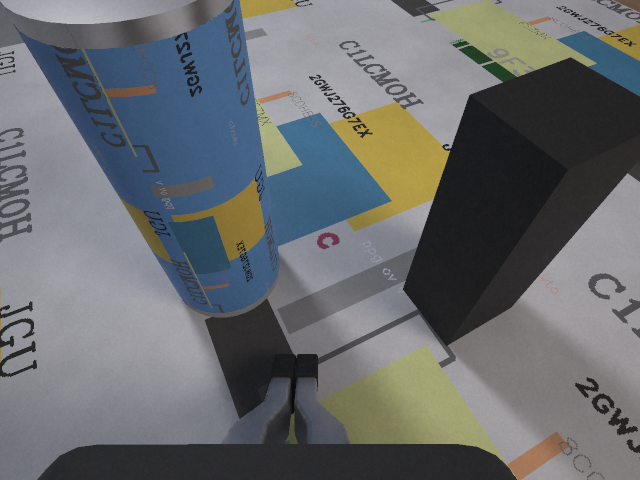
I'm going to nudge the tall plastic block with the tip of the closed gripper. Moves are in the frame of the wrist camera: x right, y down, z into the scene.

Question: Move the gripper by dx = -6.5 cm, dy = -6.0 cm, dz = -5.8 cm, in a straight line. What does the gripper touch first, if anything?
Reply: Nothing

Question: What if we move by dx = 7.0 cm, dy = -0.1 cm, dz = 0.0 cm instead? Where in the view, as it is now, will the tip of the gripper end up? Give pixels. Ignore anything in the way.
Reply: (467, 371)

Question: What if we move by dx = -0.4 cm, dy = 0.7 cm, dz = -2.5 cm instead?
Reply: (281, 417)
